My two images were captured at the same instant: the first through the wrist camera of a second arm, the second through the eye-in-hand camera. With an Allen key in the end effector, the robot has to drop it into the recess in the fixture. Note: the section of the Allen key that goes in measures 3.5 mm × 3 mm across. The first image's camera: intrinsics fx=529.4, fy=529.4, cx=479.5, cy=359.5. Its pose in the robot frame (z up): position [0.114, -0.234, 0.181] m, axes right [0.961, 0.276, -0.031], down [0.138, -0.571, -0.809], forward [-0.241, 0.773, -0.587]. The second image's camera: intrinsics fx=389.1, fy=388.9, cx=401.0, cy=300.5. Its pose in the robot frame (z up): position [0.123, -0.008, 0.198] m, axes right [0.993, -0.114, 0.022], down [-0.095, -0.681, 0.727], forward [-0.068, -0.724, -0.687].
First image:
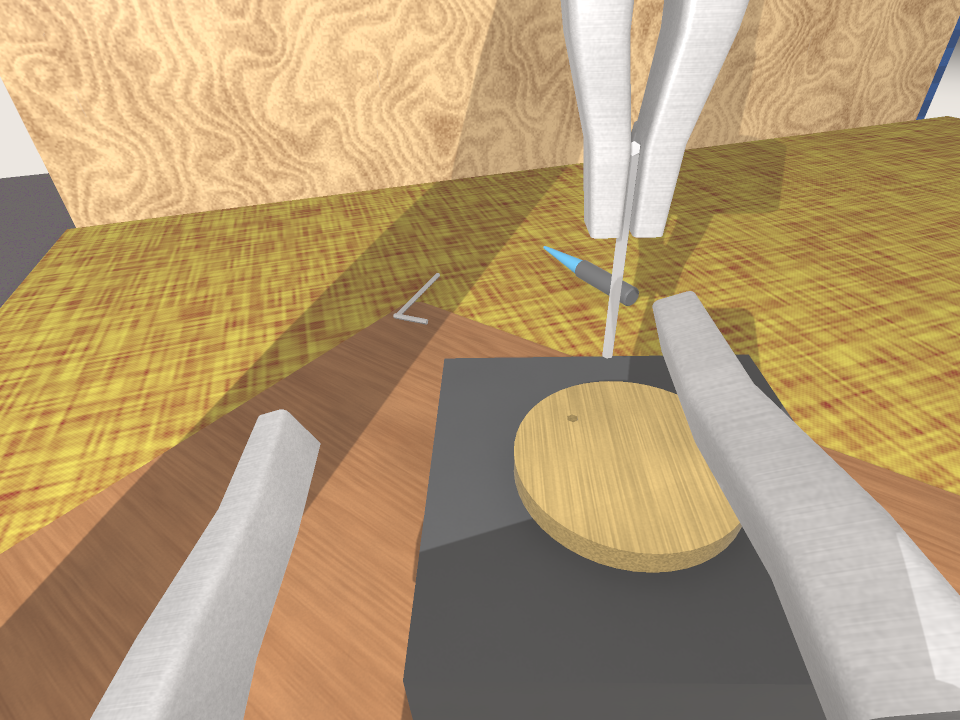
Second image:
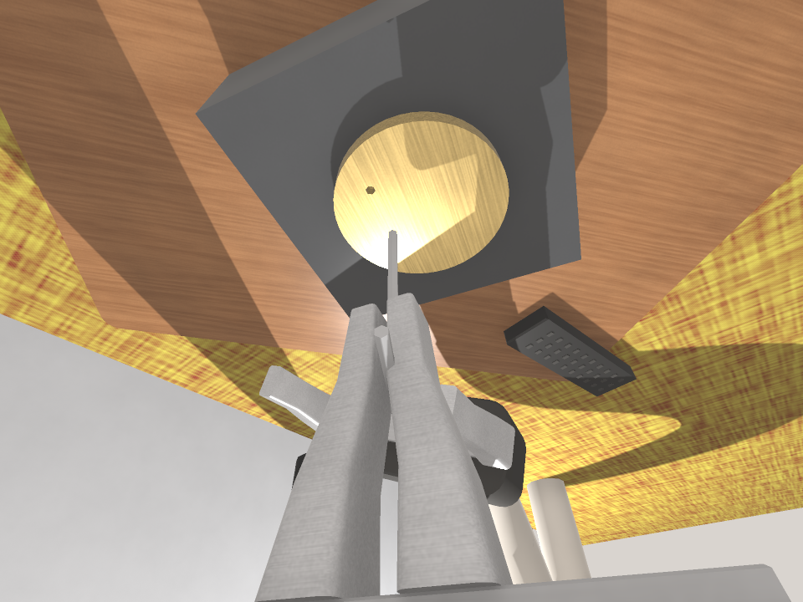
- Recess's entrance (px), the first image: (572, 418)
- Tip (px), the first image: (607, 355)
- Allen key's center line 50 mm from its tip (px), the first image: (627, 199)
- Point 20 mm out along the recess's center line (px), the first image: (576, 373)
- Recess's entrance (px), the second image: (370, 190)
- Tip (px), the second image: (392, 233)
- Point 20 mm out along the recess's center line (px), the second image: (368, 218)
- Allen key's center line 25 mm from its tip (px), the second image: (392, 280)
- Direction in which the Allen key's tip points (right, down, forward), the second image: [-0.02, -0.73, 0.68]
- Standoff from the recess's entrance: 29.5 mm
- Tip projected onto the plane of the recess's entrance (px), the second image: (392, 190)
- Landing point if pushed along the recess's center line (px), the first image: (598, 424)
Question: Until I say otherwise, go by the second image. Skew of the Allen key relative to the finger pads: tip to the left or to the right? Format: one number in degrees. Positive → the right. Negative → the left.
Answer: 0.4
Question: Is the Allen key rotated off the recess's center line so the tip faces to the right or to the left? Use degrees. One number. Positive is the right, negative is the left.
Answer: 0.3
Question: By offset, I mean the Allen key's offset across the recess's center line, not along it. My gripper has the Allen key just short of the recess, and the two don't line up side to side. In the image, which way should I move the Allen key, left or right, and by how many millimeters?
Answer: Left, 9.1 mm
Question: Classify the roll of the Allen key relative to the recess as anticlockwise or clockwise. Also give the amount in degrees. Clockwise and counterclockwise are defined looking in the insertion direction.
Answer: Can't tell exactly from this view: probably between 32.0° clockwise and 1.0° clockwise. I'd look again from closer, or from another side.
